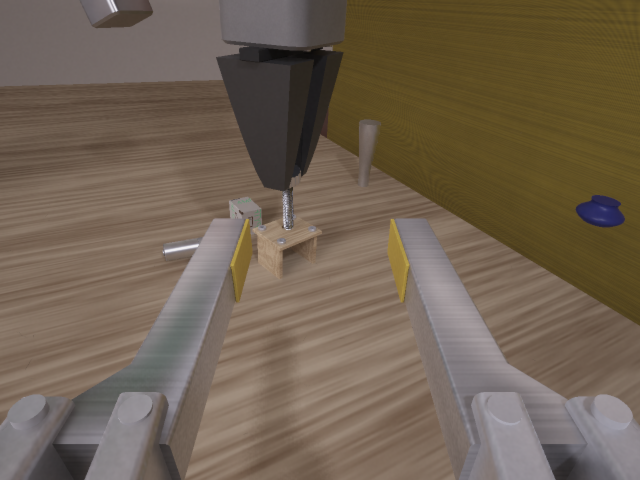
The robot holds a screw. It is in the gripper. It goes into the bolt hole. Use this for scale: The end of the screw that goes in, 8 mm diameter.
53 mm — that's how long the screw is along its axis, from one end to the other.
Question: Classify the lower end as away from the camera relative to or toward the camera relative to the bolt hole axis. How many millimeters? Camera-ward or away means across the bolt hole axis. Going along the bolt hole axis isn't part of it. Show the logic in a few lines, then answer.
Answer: Lower end at [288, 226], bolt hole at [287, 227]
Gap along the axis ≈ 1.9 mm
Pushed straight in, it lands at [288, 228]
Its miss has a component of 1.8 px toward the camera
Scale that way ≈ 0.62 px/mm
Offset = 1.8 / 0.62 = 2.9 mm
So: toward, 2.9 mm
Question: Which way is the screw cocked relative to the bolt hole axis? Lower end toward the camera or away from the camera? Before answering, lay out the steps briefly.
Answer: If it were straight, the screw would be seen about 61° from end-on
It's seen about 47° from end-on
Its tail end leans 61 - 47 = 14° toward the camera, so its lower end points away from the camera
So: away
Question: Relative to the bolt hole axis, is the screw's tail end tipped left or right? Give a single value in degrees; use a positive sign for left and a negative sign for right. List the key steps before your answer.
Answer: Lower end at [288, 226]
30 mm back along its center line: [287, 196]
If it were straight, that would be at [289, 191]
The difference has a component of 1.2 px left
At about 1.36 px/mm, that's 1.2 / 1.36 = 0.9 mm
Its tail end leans asin(0.9 / 30) = 2° that way, so its lower end points right
So: +2
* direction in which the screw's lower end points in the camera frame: [-0.04, 0.71, 0.71]
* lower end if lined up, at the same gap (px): [287, 224]
